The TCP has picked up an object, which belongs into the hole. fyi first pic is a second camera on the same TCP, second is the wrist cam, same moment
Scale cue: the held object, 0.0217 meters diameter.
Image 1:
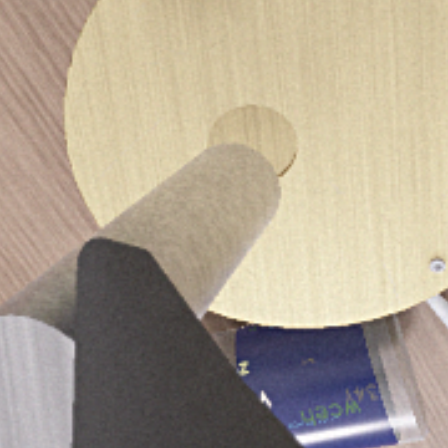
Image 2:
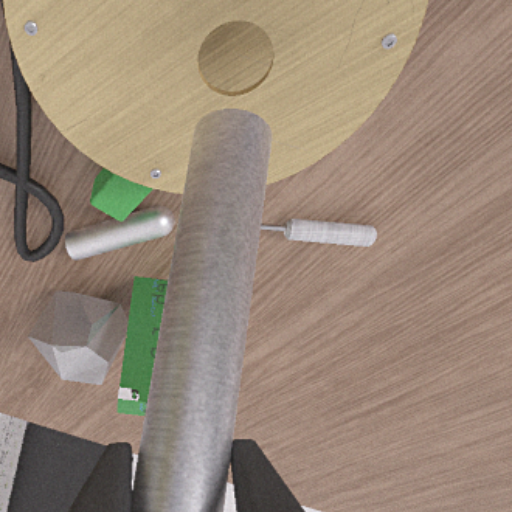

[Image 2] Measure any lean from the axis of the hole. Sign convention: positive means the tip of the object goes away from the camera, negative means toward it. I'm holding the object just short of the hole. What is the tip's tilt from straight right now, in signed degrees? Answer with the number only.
-16
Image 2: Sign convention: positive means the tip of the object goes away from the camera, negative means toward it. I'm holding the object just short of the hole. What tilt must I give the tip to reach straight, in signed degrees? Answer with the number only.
16
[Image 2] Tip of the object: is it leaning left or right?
Right.
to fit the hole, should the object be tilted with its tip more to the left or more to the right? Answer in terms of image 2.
left
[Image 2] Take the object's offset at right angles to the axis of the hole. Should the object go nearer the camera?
Yes
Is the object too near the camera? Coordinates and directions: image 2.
No
